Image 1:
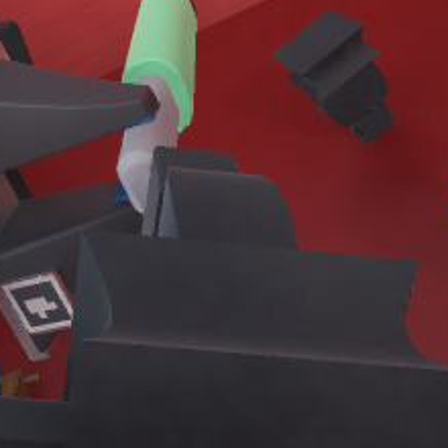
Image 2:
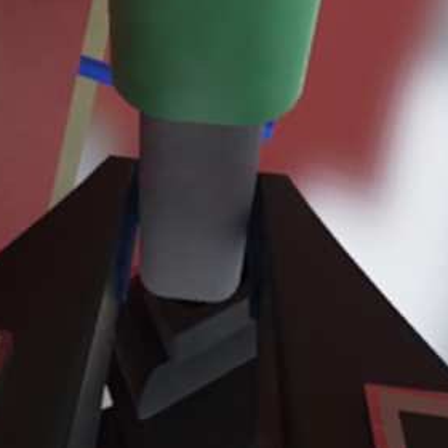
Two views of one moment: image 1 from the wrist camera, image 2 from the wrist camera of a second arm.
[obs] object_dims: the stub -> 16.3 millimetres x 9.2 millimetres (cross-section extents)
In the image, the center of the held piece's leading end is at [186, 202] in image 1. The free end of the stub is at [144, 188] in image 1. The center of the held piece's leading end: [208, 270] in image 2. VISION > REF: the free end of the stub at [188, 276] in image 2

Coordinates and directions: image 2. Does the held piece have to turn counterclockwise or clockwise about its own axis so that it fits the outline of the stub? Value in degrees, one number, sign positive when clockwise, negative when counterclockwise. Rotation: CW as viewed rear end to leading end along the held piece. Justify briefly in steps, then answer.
Across its leading end, its midline runs from [157, 296] to [256, 245]
Matched to the stub, that would run from [151, 264] to [265, 275]
So it's rolled about 30° clockwise
Answer: -30

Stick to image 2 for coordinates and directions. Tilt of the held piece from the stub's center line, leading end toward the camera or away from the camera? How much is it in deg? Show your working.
Leading end at [208, 270]
50 mm back along its center line: [196, 353]
If it were straight, that would be at [195, 384]
The difference has a component of 29.6 px away from the camera
At about 4.68 px/mm, that's 29.6 / 4.68 = 6.3 mm
Its rear end leans asin(6.3 / 50) = 7° that way, so its leading end points toward the camera
Answer: Toward, 7°

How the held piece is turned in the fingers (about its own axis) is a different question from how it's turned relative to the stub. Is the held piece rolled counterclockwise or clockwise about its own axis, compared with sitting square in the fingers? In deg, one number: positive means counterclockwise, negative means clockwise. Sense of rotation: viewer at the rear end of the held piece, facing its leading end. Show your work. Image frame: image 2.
Across its leading end, its midline runs from [157, 296] to [256, 245]
Square in the fingers, that would run from [154, 290] to [259, 251]
So it's rolled about 6° clockwise
Answer: -6

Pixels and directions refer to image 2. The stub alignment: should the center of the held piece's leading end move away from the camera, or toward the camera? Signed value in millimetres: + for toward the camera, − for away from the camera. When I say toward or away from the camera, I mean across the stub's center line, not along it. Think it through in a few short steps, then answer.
Image 2: leading end at [208, 270], stub at [188, 276]
Image 1: leading end at [186, 202], stub at [144, 188]
Let g be the gap along the axis, d the offset away from image 2's camera, and s the offset to the right in image 2
s ≈ 3.3 mm
In image 2 it looks -1.5 mm out along the axis: 0.47 g - 0.88 d + 0.03 s = -1.5
In image 1 it looks 7.9 mm across the axis (right is positive): 0.83 d - 0.56 s = 7.9
Solving: g = 18.6 mm, d = 11.7 mm
Answer: +11.7
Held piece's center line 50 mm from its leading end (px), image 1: [224, 394]
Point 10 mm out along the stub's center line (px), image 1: [141, 214]
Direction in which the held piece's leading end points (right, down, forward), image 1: [-0.02, -0.31, 0.95]
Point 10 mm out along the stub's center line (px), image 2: [185, 307]
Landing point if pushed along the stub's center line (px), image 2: [214, 213]
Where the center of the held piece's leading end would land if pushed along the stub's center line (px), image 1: [188, 155]

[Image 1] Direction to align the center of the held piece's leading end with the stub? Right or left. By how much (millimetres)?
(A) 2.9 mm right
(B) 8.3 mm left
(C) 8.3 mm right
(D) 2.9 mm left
B

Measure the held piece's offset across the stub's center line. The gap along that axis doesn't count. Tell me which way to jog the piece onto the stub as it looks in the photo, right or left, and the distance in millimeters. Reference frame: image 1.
Left, 8.3 millimeters
